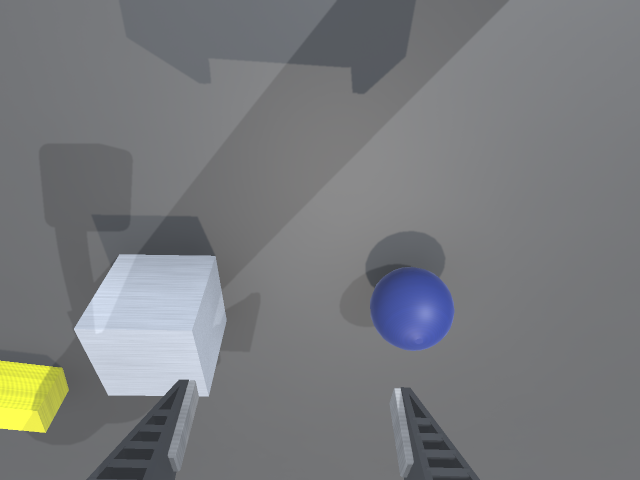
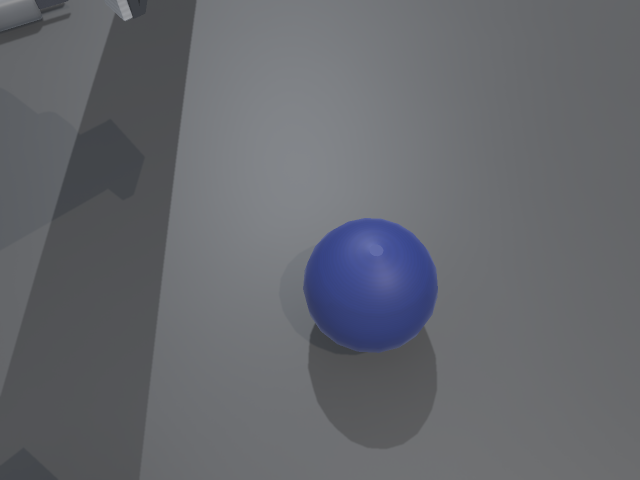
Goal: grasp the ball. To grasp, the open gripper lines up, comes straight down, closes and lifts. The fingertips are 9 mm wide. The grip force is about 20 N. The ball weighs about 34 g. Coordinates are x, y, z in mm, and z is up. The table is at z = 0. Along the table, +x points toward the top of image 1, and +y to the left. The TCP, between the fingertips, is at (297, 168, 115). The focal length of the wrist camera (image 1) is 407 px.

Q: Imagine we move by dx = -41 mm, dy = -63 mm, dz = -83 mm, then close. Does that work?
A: No.

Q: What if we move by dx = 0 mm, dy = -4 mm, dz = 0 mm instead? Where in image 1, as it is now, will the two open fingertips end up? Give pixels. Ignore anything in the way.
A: (211, 388) and (404, 394)

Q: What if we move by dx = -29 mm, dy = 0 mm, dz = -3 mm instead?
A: (214, 426) and (381, 431)

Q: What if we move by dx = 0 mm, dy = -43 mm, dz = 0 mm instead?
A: (336, 388) and (527, 394)

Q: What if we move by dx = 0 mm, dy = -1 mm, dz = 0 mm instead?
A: (199, 388) and (393, 394)

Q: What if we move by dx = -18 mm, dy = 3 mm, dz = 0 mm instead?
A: (198, 418) and (377, 424)

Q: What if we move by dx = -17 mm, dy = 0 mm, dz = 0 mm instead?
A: (207, 417) and (386, 422)

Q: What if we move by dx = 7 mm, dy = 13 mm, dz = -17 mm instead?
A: (165, 330) and (347, 337)
